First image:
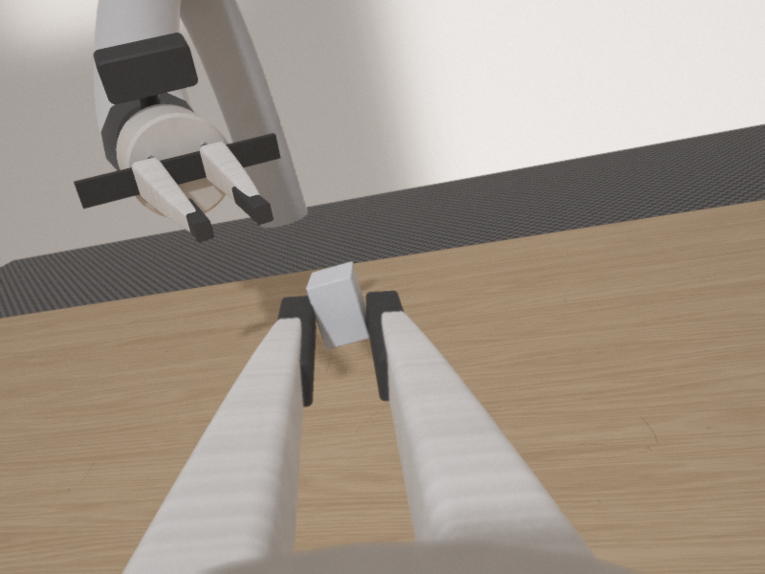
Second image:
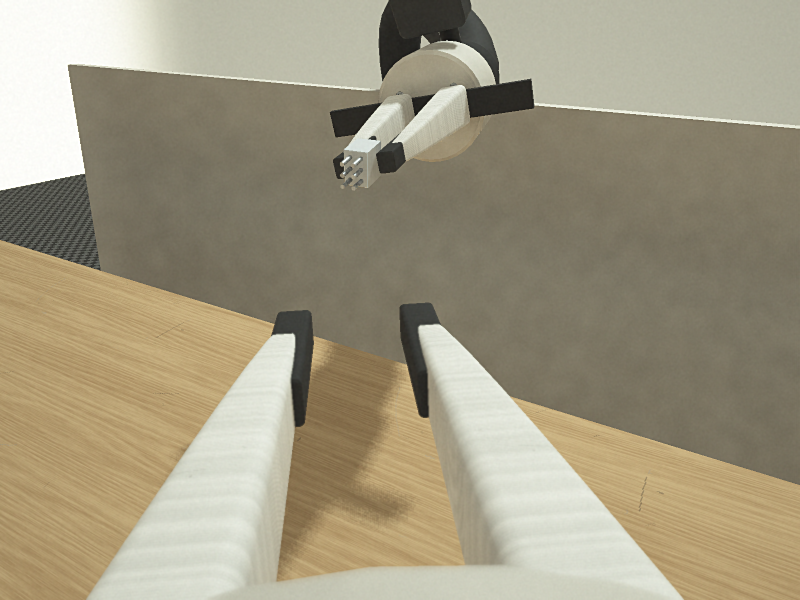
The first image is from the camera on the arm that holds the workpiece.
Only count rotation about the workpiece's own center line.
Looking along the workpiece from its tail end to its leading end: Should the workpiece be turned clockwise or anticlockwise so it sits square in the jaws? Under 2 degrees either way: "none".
Clockwise

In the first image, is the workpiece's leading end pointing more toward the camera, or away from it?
Away

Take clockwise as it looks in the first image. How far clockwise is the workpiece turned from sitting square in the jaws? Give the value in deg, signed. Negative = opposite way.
-13

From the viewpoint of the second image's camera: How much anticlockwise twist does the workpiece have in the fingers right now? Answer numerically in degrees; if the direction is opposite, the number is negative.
-13

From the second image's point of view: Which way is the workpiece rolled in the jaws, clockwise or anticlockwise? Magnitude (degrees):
Clockwise, 13 degrees
